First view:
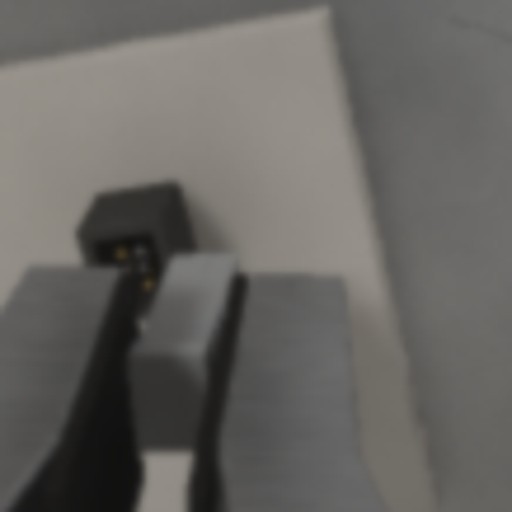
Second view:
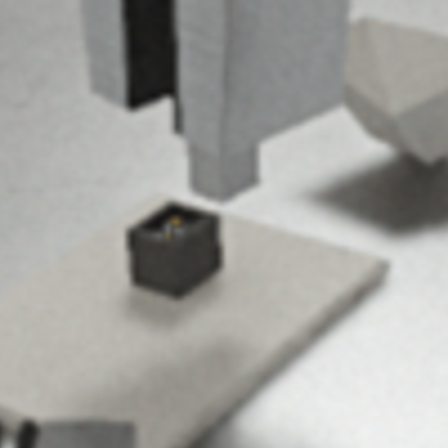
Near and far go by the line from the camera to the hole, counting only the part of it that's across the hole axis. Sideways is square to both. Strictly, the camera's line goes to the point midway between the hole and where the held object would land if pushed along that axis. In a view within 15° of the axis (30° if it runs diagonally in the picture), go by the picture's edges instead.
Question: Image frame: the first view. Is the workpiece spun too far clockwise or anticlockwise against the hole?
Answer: clockwise
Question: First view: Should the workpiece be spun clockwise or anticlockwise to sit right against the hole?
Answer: anticlockwise
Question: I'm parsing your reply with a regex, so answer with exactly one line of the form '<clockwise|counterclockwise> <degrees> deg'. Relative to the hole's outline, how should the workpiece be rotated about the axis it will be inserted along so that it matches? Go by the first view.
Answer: counterclockwise 8 deg
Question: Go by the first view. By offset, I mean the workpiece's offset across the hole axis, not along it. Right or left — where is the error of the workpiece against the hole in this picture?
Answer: Right
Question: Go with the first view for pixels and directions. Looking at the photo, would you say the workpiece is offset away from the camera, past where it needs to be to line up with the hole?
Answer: No
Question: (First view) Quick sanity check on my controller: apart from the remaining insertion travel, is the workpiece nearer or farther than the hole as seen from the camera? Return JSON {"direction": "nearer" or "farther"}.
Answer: {"direction": "nearer"}
